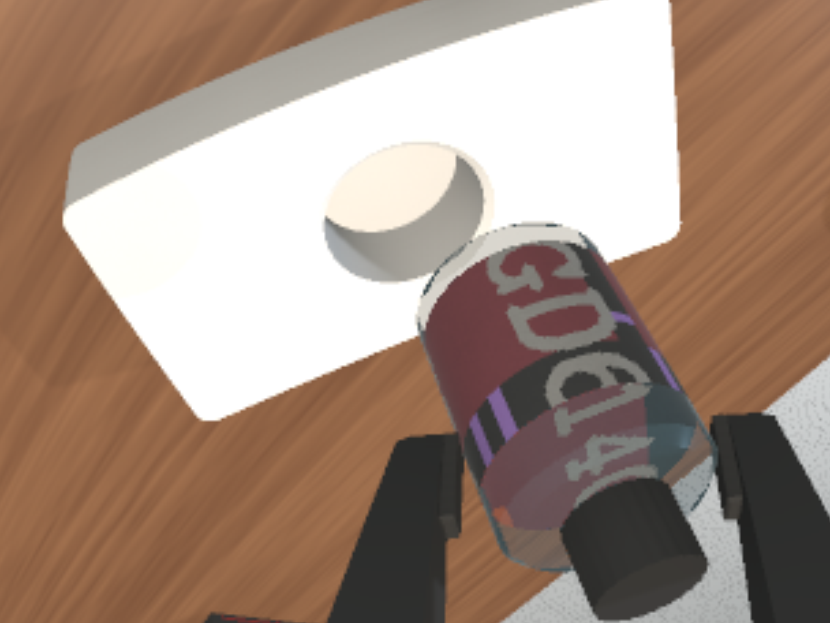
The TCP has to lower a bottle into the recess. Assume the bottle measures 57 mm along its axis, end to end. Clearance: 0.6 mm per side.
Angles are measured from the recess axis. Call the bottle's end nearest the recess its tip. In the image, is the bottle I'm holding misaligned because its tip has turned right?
Yes
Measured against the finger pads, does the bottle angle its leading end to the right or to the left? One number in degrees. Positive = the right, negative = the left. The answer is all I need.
-19
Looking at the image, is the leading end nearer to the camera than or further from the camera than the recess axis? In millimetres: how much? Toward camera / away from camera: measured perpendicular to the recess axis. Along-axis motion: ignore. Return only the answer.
6.0 mm nearer
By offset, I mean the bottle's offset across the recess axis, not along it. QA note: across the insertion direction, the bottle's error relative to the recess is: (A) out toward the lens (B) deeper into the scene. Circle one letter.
A
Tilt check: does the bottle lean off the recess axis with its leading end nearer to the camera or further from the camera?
nearer
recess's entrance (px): [407, 221]
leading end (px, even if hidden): [509, 293]
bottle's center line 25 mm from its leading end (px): [563, 405]
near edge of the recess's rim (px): [374, 160]
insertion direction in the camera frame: [-0.36, -0.75, 0.56]
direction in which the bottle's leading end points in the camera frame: [-0.34, -0.78, 0.52]
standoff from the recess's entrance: 38.2 mm
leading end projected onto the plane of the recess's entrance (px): [444, 176]
